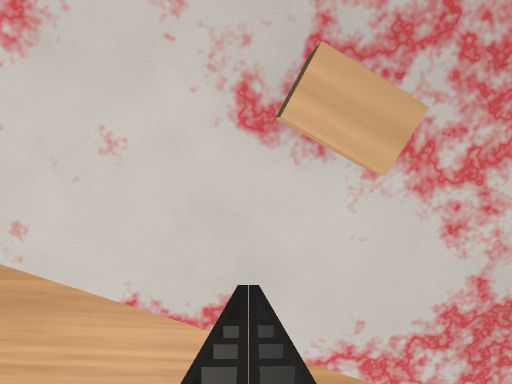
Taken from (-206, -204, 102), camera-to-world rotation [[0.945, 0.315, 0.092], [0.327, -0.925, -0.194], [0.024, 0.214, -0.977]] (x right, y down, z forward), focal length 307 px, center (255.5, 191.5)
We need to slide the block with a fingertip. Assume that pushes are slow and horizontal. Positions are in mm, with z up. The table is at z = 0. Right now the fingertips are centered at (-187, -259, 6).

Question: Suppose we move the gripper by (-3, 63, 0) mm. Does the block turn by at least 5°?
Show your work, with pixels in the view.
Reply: The push goes from (248, 296) to (305, 116).
In the view, it goes mostly up.
The center of mass is at (345, 113).
The push's line passes left of the center of mass.
Pushing up, left of the center of mass, turns it clockwise.
Answer: Yes.
